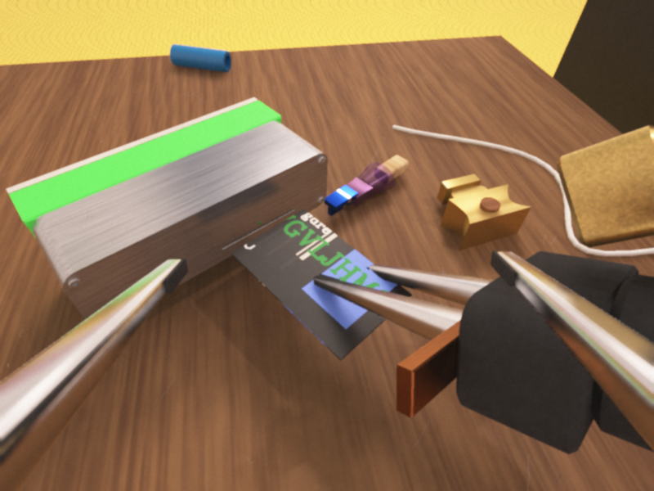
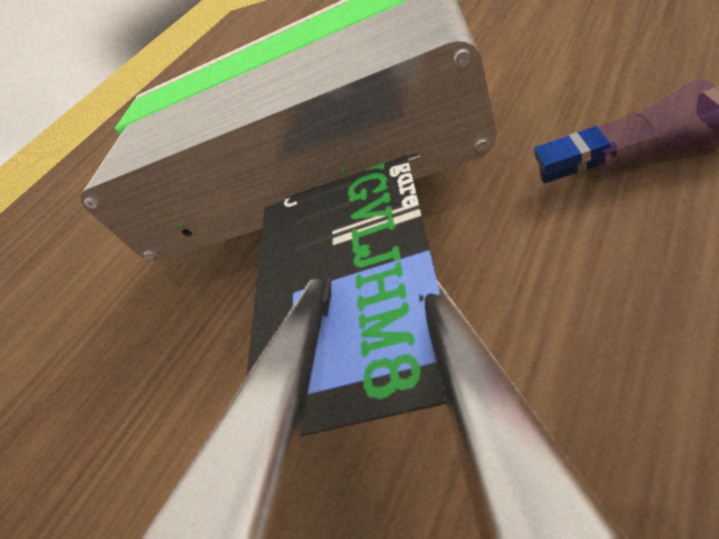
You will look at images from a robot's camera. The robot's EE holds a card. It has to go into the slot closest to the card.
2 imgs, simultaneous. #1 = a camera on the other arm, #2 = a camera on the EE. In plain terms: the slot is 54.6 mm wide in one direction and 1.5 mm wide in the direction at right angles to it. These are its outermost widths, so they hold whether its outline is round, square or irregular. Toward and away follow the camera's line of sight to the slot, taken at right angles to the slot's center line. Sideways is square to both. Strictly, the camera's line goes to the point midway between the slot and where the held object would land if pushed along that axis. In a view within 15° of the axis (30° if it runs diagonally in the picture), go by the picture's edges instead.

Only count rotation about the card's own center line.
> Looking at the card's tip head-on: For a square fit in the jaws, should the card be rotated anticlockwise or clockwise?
anticlockwise
